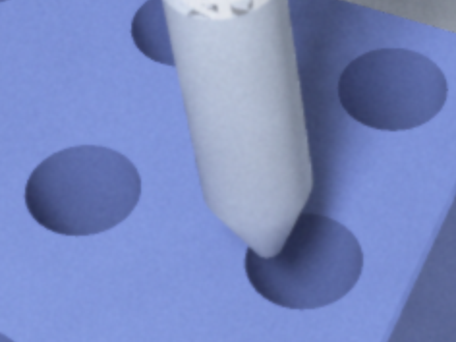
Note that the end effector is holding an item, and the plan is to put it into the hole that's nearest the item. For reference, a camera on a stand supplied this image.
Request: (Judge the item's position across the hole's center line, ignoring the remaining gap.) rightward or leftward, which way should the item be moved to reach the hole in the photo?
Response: rightward
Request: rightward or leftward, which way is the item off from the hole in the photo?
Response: leftward
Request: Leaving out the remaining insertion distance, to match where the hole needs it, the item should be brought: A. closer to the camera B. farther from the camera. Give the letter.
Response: A
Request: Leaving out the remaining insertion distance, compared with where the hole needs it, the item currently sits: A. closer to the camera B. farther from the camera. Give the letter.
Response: B
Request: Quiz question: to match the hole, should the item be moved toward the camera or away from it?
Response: Toward it
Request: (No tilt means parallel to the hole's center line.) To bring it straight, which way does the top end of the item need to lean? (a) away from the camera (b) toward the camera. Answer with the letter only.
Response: b
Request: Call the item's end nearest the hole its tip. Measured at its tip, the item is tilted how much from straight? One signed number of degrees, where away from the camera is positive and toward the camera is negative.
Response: -3.5°
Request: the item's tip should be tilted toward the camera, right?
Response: no
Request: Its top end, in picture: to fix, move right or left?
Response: right
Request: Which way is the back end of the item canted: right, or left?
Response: It's canted left.
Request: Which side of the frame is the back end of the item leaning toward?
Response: Left
